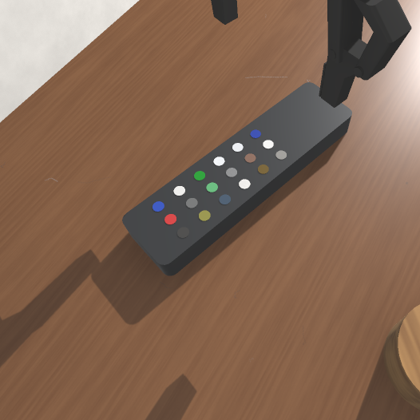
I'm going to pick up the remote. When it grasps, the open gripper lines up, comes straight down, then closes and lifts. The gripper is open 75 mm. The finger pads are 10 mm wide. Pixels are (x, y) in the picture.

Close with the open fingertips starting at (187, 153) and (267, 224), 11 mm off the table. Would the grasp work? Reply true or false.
true
